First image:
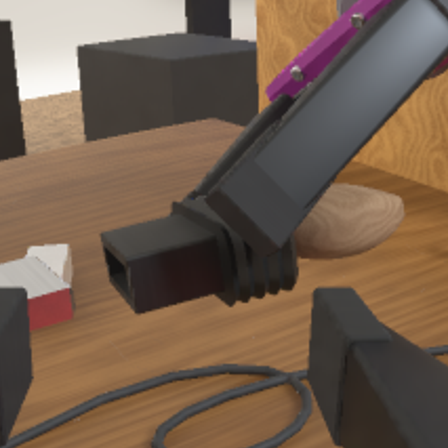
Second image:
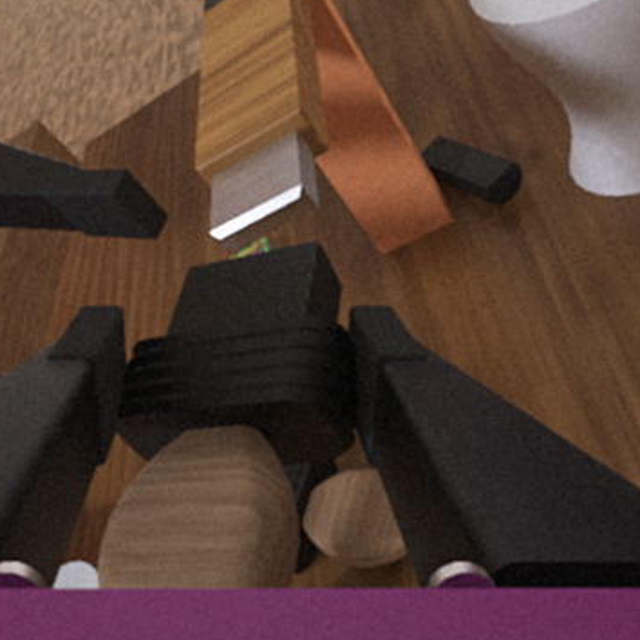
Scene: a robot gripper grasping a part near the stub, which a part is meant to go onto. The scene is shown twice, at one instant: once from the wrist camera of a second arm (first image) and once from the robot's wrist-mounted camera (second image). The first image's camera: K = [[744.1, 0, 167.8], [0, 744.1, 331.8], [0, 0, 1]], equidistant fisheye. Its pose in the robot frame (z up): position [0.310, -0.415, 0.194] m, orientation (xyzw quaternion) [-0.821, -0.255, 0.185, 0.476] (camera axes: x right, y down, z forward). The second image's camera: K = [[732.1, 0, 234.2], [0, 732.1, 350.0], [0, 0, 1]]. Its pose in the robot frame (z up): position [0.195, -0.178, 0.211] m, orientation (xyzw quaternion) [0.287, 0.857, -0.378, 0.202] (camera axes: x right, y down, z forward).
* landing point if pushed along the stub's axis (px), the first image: (59, 287)
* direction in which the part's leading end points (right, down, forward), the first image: [-0.94, 0.26, -0.21]

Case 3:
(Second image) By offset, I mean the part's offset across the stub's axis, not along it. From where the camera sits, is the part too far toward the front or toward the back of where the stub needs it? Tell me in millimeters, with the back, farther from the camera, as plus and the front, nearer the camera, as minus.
+0.9 mm

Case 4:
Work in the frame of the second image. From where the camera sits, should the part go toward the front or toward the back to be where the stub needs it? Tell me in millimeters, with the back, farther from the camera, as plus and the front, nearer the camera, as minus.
-0.9 mm

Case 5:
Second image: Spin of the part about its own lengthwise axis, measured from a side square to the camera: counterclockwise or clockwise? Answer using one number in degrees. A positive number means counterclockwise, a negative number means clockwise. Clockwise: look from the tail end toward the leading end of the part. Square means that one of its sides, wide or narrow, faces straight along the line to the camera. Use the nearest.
34
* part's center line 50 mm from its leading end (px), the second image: (208, 505)
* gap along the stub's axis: 0.0147 m
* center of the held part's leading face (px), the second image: (264, 277)
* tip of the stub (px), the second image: (263, 225)
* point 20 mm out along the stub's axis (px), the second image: (266, 293)

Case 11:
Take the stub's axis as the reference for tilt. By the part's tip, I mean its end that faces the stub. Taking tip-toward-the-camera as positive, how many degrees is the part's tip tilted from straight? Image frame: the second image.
2 degrees

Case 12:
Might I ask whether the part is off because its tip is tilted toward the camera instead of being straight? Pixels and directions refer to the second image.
Yes
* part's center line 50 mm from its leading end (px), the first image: (305, 224)

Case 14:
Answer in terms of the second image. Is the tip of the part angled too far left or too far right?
Too far right

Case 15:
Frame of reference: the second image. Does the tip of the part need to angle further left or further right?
Further left
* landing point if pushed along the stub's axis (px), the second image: (262, 229)

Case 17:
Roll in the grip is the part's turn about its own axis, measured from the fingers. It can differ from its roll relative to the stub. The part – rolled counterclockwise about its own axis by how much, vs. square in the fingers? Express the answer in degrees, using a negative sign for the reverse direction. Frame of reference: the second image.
26
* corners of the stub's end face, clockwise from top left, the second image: (219, 238), (298, 197), (310, 212), (231, 251)
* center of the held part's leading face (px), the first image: (116, 271)
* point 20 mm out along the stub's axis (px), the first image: (135, 262)

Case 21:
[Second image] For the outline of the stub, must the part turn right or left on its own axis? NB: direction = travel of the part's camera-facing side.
left

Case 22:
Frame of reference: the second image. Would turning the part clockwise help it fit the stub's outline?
No.
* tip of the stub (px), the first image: (58, 283)

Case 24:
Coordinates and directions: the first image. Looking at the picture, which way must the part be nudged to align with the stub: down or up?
Up

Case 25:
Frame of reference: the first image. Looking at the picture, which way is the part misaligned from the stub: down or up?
Down
